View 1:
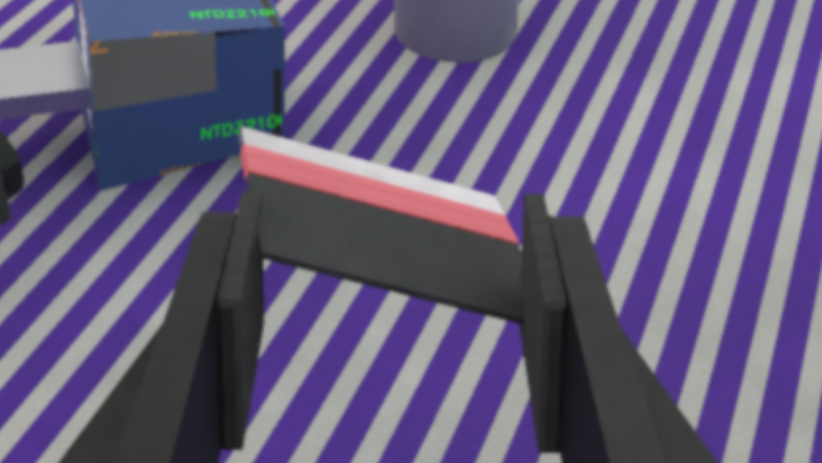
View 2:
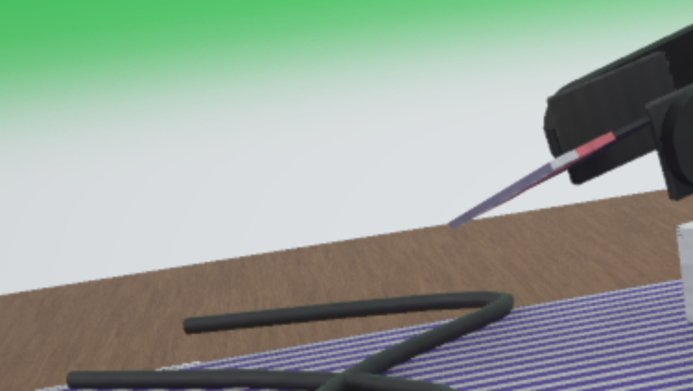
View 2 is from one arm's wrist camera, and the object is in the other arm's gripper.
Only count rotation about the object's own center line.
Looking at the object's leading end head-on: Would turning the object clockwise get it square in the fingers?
Yes
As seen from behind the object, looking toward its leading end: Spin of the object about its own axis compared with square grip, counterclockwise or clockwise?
Clockwise
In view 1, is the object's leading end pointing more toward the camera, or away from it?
Away
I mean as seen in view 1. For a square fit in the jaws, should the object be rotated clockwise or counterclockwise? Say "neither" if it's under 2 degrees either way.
Counterclockwise
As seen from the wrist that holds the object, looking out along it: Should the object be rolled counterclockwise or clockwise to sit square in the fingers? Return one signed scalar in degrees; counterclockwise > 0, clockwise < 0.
19
